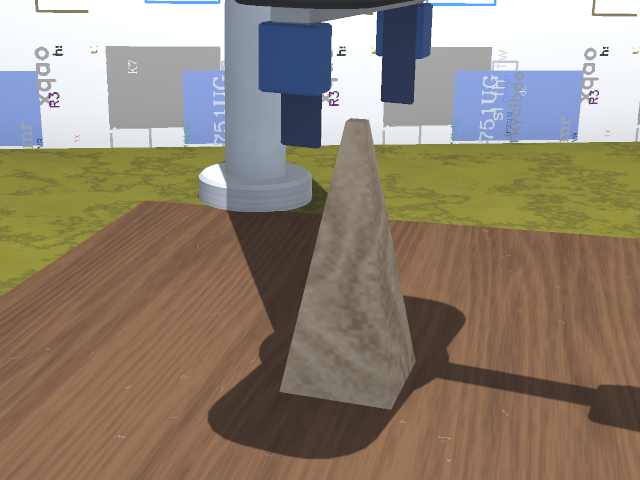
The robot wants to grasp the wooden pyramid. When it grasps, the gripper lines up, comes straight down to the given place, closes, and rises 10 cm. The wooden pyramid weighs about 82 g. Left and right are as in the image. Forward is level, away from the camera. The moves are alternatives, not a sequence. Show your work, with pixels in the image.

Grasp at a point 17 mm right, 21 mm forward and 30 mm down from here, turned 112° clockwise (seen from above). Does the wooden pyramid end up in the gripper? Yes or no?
Open fingertips: (306, 156) and (483, 200)
Their height above the table: 93 mm
Way in: clear.
Between the pads: nothing. They close 5 mm to the side of it.
Answer: No

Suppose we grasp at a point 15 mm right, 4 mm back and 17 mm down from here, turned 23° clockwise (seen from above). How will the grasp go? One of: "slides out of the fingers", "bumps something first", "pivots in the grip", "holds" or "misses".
Open fingertips: (294, 182) and (465, 146)
Their height above the table: 106 mm
Way in: clear.
The fingers overlap it by 18 mm from their tips.
They meet a corner or a slope.
That's too steep for friction to hold.
Answer: slides out of the fingers
